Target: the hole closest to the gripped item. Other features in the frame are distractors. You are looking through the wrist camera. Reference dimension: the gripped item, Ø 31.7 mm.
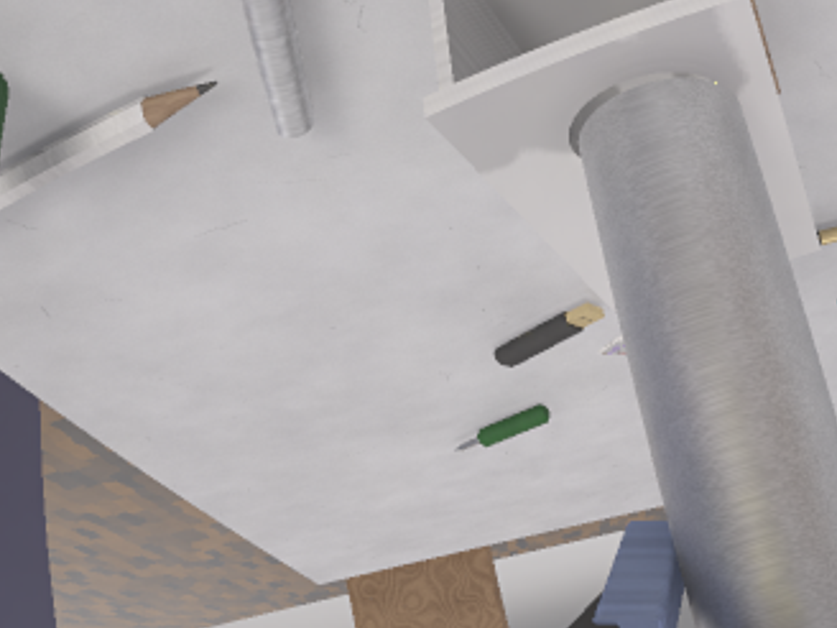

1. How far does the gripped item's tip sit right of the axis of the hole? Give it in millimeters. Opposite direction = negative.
1.7
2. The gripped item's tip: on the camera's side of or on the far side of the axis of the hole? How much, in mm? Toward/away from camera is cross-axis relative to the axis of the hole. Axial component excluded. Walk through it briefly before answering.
Tip at (660, 129), hole at (650, 123)
Gap along the axis ≈ 4.5 mm
Pushed straight in, it lands at (655, 111)
Its miss has a component of 10.2 px towards the camera
Scale that way ≈ 2.83 px/mm
Offset = 10.2 / 2.83 = 3.6 mm
So: camera's side, 3.6 mm
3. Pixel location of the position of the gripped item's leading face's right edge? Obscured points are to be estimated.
(741, 109)
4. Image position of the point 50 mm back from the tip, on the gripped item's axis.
(724, 364)
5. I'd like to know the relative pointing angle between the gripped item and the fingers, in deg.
58°
